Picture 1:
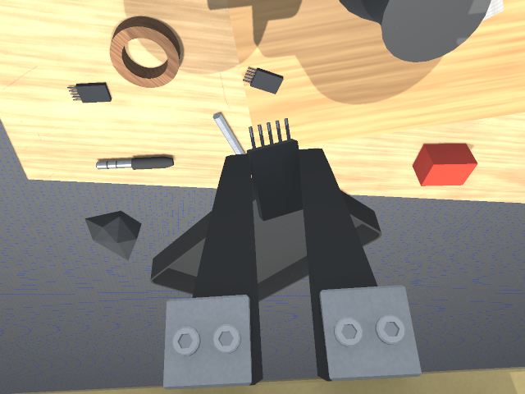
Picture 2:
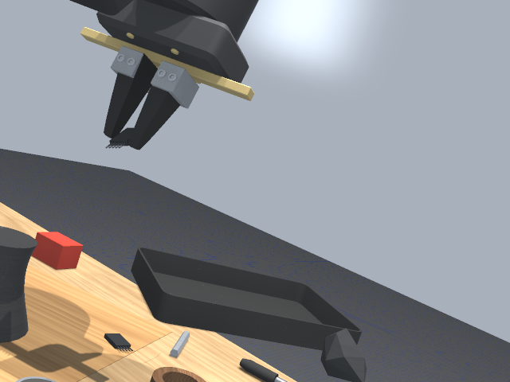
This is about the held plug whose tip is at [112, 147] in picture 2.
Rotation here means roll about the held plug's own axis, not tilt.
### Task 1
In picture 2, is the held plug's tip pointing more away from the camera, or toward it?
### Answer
Toward
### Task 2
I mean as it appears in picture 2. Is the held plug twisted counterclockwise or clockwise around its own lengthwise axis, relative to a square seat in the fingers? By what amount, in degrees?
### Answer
Counterclockwise, 20 degrees
